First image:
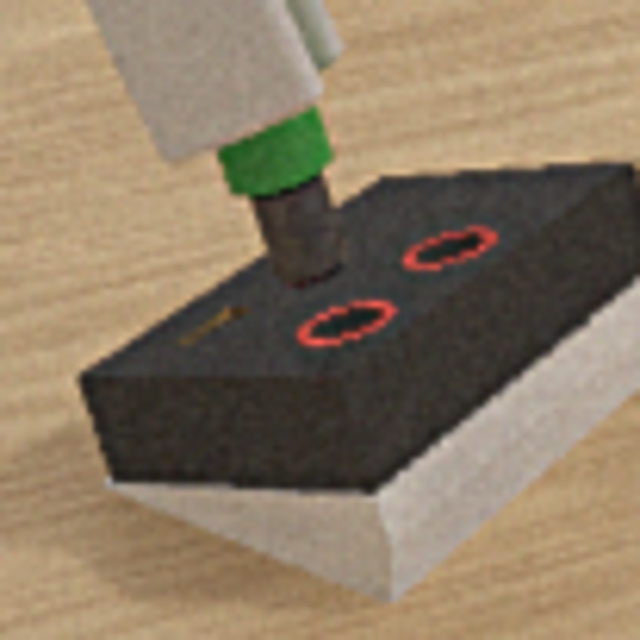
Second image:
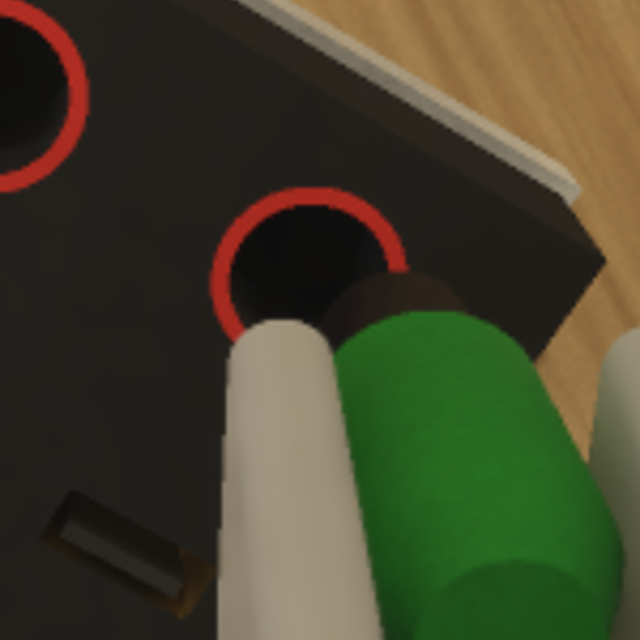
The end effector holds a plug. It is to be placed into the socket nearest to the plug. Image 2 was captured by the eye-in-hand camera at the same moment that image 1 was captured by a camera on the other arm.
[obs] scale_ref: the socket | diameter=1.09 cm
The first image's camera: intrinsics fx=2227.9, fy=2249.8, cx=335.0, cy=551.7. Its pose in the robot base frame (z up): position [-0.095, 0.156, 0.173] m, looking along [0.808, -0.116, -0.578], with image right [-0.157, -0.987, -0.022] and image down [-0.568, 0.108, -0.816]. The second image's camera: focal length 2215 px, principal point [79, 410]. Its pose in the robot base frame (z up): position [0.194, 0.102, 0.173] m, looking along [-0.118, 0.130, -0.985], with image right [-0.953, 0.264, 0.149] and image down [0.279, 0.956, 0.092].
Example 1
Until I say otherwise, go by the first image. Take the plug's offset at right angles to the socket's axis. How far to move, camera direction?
4 mm away from the camera.
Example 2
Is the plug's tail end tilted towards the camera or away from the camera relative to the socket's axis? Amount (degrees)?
towards, 1°
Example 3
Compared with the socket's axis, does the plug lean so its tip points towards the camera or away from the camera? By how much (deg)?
away, 1°
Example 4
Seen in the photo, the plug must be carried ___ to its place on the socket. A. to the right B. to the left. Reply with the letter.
A
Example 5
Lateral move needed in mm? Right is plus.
2 mm
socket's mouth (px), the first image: [345, 323]
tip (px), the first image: [316, 275]
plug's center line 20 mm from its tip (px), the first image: [266, 129]
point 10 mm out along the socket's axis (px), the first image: [324, 252]
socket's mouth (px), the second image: [309, 281]
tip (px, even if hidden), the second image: [391, 337]
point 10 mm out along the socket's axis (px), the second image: [322, 329]
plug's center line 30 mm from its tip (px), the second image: [472, 548]
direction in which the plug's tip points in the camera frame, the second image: [-0.01, -0.39, 0.92]
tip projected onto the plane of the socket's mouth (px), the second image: [376, 295]
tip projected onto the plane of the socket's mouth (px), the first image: [334, 337]
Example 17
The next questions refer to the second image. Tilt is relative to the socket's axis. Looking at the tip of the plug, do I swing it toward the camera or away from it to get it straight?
Away
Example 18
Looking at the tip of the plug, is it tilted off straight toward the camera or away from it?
Toward
